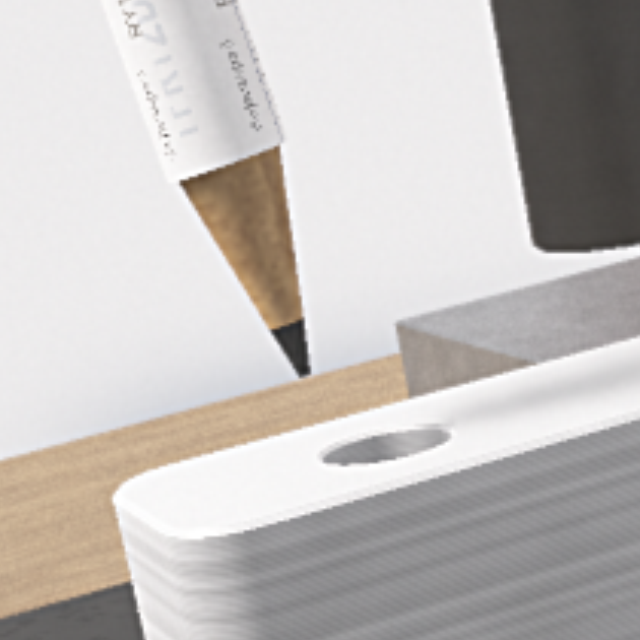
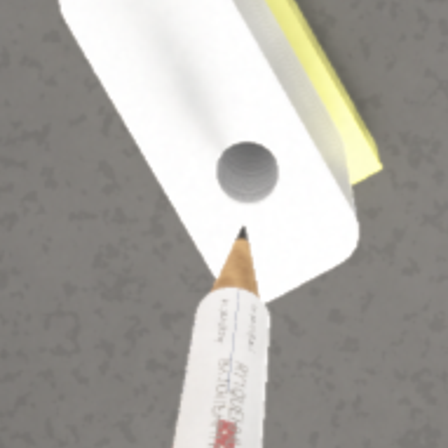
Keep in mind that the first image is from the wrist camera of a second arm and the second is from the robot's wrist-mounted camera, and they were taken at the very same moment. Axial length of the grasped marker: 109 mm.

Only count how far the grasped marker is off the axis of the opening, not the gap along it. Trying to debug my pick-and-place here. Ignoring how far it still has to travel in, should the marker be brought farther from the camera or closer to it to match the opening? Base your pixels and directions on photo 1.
Closer
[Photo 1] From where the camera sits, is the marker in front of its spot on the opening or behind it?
behind
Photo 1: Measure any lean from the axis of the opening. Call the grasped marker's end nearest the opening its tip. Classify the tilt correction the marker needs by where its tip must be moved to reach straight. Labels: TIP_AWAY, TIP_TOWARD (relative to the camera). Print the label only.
TIP_AWAY
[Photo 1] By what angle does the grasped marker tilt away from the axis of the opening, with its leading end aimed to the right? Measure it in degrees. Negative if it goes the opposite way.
8
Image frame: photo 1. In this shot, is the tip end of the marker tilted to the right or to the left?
It's tilted to the right.
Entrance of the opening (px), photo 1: (386,444)
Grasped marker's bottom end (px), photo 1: (305,375)
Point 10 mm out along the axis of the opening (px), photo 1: (368,353)
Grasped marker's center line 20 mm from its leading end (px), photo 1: (240,196)
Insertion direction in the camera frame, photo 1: [0.18, 0.94, 0.27]
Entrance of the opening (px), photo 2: (247,173)
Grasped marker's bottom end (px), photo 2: (243,227)
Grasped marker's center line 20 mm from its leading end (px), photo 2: (234,302)
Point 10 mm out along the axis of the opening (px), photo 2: (244,196)
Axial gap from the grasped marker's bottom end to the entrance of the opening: 9 mm
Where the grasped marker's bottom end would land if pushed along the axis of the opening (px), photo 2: (246,205)
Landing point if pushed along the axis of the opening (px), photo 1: (320,453)
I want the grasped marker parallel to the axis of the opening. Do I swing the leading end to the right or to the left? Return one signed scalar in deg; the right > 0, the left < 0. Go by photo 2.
-1
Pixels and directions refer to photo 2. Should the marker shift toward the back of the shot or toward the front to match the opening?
Toward the front
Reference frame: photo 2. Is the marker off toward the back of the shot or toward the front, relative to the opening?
Toward the back
